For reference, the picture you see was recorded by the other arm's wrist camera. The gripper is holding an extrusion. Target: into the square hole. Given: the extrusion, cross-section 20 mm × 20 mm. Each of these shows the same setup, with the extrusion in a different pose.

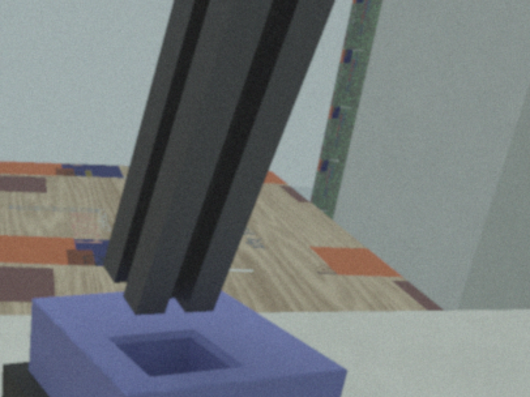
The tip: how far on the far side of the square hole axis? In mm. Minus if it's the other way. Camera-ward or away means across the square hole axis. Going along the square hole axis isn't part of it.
5.4
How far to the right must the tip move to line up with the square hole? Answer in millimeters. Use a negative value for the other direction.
5.7
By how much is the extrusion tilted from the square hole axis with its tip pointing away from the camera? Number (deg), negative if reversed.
12
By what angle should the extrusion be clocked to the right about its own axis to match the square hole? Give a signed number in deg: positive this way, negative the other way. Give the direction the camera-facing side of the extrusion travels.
-1

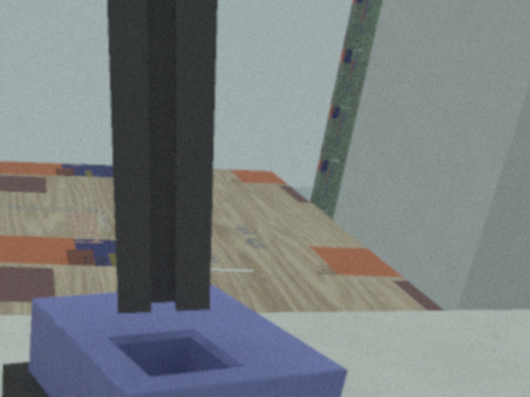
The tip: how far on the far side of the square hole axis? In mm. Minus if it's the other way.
2.9
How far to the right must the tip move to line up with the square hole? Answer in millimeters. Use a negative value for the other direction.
4.1
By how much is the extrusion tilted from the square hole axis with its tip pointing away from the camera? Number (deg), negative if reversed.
2
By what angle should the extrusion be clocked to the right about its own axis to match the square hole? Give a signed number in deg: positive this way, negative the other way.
26

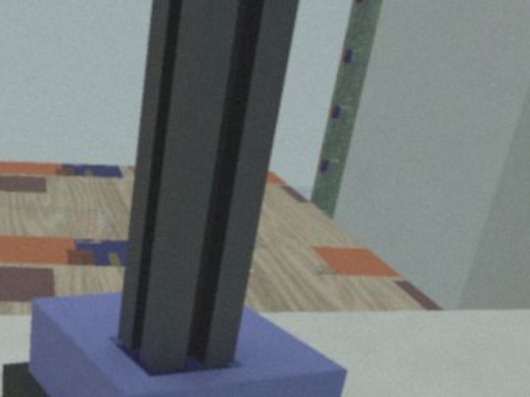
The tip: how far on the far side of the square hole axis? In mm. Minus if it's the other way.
0.0
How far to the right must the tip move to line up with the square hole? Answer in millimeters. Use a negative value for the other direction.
0.0
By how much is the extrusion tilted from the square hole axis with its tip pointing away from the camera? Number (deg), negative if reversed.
0
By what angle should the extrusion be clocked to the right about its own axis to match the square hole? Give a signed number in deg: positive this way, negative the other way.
0

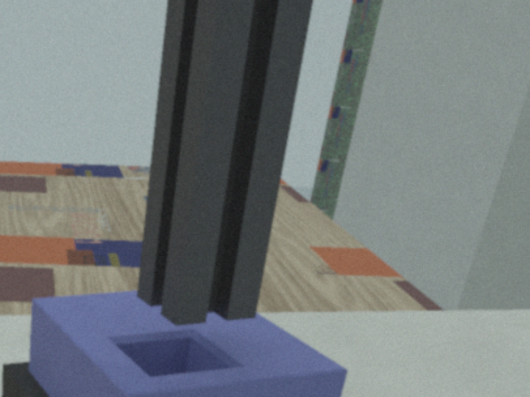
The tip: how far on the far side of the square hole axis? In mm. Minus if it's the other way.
3.8
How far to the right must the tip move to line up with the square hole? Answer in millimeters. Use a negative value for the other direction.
-3.2
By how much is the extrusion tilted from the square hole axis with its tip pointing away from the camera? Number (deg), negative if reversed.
0
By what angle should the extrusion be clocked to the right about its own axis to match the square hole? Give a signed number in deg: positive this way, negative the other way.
0

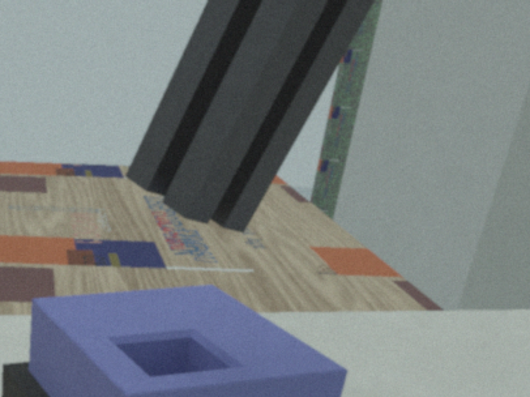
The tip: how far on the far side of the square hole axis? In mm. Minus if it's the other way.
0.0
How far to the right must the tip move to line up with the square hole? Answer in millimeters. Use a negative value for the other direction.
2.1
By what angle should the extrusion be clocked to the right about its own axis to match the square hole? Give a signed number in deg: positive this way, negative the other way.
-17

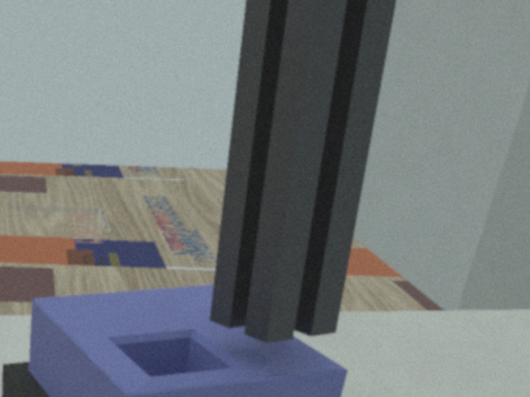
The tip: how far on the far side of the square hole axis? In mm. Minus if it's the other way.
6.3
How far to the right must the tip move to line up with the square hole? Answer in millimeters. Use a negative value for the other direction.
-20.9
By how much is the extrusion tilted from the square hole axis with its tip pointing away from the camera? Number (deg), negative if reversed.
-5
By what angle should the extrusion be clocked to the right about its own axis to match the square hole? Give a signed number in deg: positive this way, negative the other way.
-7

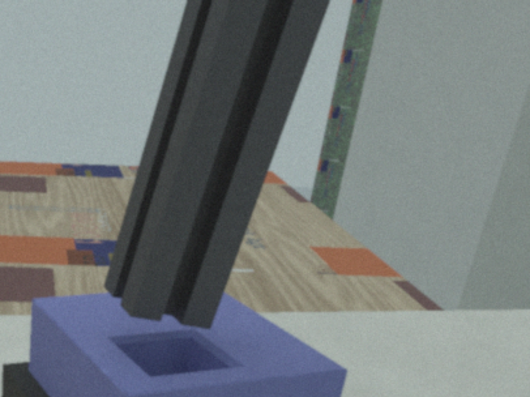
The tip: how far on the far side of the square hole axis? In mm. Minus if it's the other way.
3.8
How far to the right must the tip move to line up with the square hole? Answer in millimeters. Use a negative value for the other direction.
5.5
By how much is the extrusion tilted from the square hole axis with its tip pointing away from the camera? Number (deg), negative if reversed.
-4
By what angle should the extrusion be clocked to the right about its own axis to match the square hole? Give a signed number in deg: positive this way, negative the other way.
6

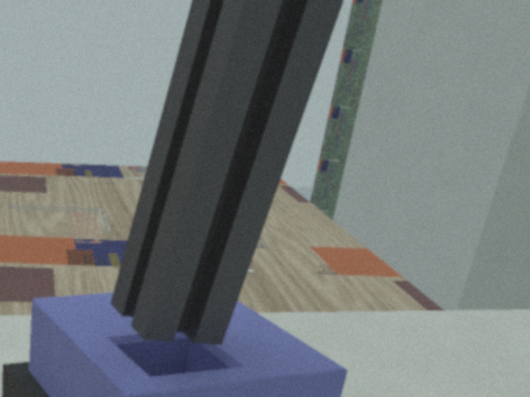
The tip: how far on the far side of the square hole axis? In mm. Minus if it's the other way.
1.1
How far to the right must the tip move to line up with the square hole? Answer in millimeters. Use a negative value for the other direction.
2.9
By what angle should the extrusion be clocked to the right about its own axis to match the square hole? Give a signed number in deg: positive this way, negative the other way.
2
